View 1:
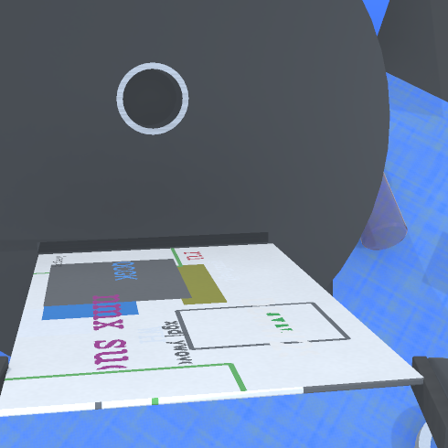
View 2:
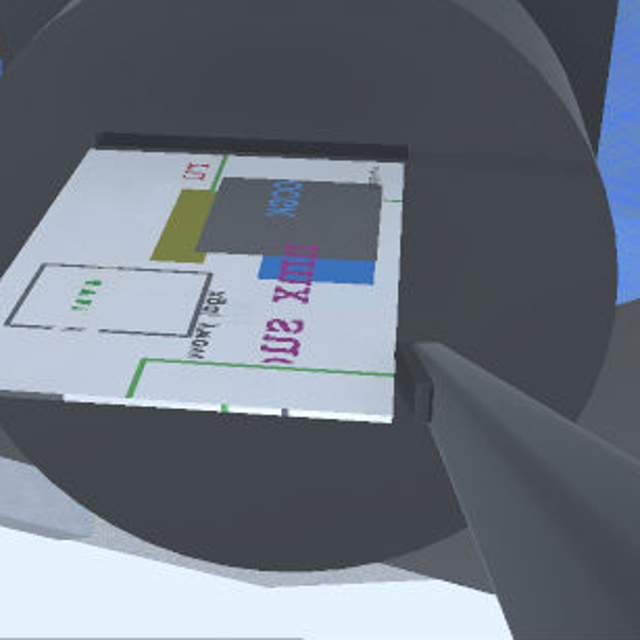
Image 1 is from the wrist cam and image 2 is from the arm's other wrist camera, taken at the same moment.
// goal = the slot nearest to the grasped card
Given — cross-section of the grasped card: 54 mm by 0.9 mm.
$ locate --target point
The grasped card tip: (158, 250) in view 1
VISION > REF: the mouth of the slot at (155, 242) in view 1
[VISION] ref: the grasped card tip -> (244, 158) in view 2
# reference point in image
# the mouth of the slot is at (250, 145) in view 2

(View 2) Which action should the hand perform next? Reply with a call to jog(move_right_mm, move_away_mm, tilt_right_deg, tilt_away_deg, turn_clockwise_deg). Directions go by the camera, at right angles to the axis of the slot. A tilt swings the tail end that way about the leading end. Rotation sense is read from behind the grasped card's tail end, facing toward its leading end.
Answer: jog(0.1, 0.3, 0, 0, 0)
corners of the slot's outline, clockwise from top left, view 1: (37, 242), (268, 232), (268, 242), (37, 253)
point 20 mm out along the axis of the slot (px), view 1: (163, 261)
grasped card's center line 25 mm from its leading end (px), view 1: (169, 277)
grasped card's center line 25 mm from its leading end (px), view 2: (225, 211)
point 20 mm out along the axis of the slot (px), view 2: (235, 184)
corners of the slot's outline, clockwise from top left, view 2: (95, 132), (409, 145), (408, 159), (95, 145)
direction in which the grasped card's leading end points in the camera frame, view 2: [0.14, -0.46, 0.88]
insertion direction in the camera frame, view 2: [0.14, -0.46, 0.88]
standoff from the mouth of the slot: 7.9 mm
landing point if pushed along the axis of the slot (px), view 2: (250, 143)
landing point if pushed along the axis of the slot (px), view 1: (155, 243)
